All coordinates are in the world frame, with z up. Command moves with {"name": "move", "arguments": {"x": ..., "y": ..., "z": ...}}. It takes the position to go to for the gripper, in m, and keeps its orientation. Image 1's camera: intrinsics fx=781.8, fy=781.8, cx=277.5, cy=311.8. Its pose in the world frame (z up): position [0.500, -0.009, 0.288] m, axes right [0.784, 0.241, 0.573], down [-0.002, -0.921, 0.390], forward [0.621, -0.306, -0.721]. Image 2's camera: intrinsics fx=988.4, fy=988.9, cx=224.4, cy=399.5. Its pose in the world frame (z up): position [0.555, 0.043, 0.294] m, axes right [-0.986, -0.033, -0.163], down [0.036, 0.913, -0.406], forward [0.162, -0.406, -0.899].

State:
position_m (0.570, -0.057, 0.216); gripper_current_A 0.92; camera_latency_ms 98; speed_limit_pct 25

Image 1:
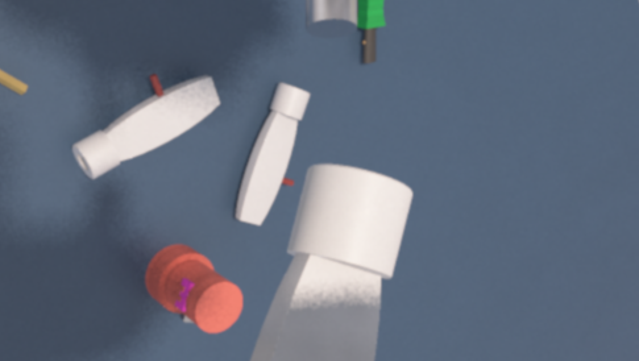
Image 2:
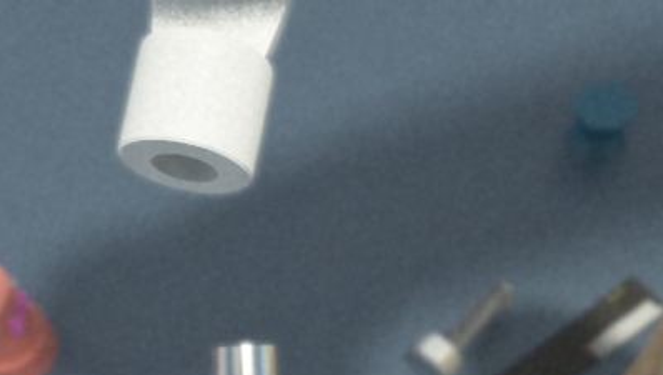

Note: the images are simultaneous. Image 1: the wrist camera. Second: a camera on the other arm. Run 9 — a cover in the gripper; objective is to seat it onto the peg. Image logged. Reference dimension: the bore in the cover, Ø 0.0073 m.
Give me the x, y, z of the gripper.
(0.570, -0.057, 0.216)
